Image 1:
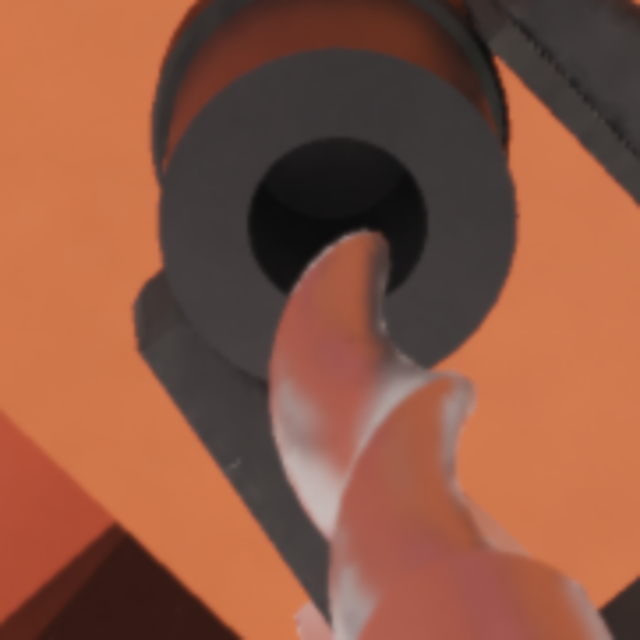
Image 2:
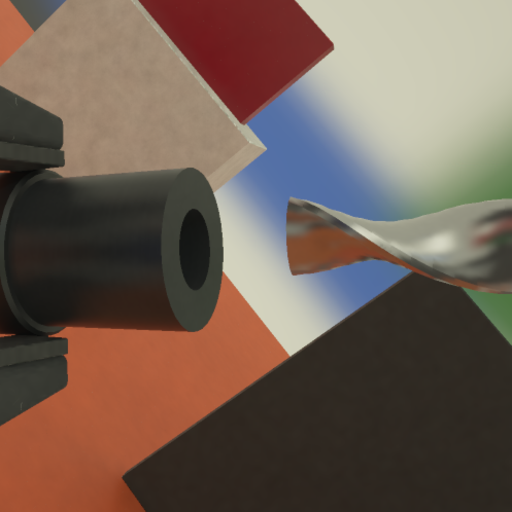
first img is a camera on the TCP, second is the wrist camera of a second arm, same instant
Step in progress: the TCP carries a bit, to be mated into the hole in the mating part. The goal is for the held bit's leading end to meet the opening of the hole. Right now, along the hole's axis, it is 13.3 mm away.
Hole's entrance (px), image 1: [337, 224]
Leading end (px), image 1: [332, 308]
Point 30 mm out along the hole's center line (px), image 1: [351, 379]
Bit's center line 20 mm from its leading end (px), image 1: [379, 424]
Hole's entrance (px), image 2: [195, 249]
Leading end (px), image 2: [292, 236]
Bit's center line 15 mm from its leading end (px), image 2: [421, 242]
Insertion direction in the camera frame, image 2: [-0.87, 0.03, 0.49]
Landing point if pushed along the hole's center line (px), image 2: [193, 239]
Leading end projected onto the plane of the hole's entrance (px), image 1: [327, 246]

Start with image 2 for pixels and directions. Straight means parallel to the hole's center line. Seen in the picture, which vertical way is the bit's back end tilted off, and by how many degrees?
Down, 4°

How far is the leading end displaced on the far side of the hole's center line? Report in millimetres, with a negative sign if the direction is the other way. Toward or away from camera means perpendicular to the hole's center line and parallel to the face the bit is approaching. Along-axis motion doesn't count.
-0.6

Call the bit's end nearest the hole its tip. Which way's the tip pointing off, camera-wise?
Away from the camera.

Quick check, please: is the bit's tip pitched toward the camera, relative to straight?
No
